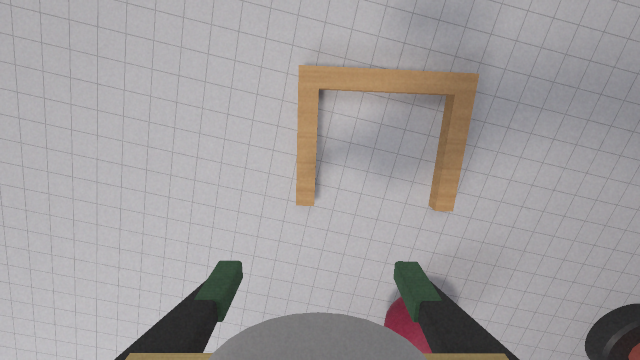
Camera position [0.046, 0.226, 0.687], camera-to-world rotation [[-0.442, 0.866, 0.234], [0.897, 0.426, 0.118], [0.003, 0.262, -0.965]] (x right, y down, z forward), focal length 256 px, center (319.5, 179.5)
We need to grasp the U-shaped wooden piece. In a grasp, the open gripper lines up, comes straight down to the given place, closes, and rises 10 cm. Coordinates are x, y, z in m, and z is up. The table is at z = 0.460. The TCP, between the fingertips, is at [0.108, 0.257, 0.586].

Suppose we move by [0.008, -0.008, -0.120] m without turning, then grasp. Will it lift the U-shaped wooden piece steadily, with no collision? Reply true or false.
true
